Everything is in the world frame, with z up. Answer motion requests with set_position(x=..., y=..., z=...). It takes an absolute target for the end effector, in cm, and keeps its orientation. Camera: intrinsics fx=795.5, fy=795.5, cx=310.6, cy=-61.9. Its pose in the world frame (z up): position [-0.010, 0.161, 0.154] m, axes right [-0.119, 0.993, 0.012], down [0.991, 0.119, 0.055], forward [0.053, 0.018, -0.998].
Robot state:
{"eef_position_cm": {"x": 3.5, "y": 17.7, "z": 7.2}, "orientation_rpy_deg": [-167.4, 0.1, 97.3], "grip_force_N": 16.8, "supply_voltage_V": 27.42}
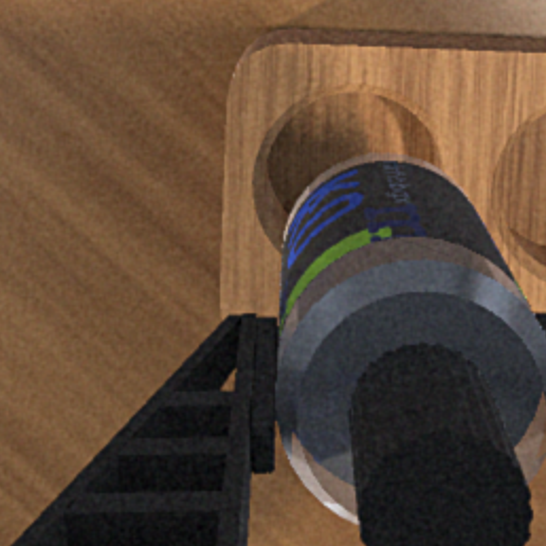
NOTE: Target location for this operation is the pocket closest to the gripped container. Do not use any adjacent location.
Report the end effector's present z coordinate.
7.2
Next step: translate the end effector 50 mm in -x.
set_position(x=-1.5, y=17.7, z=7.2)
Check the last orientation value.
[-167.4, 0.1, 97.3]
